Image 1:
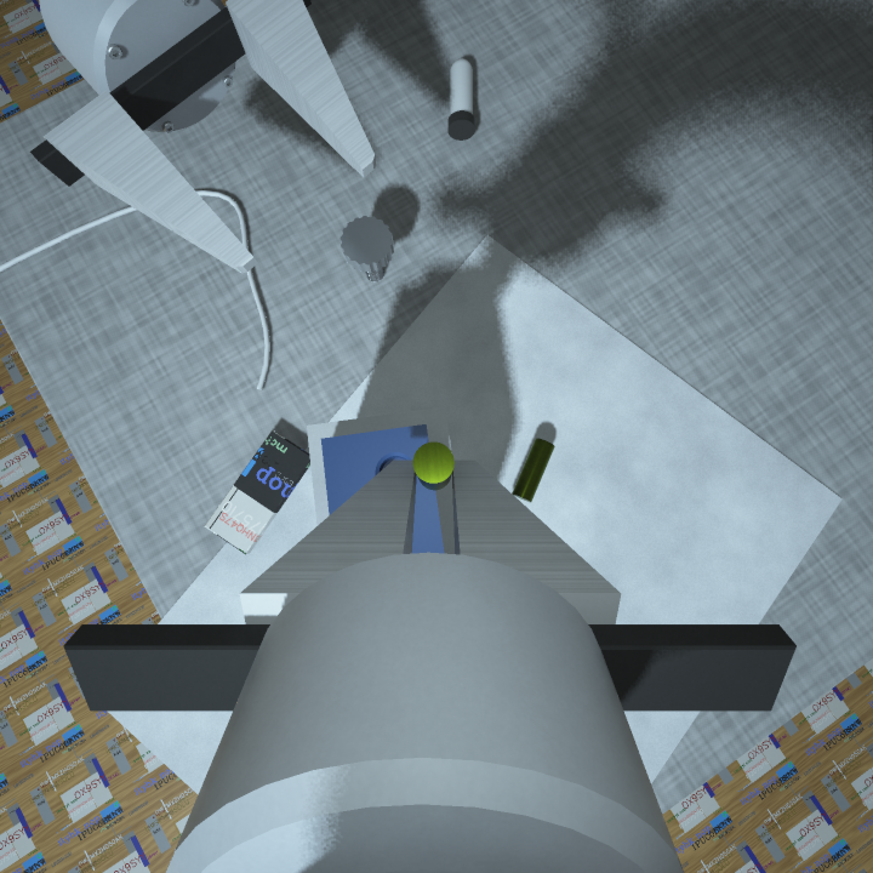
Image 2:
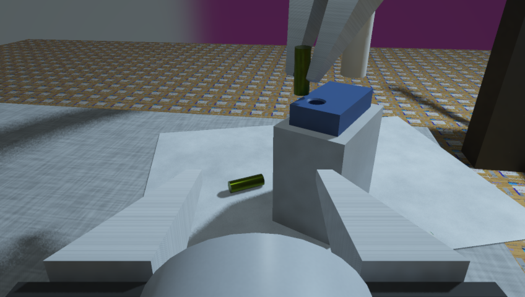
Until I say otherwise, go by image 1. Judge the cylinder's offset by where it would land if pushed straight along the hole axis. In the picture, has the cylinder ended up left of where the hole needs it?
No

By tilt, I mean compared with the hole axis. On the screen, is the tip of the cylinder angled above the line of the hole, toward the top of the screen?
No

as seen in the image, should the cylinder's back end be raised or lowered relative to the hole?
it should be lowered.
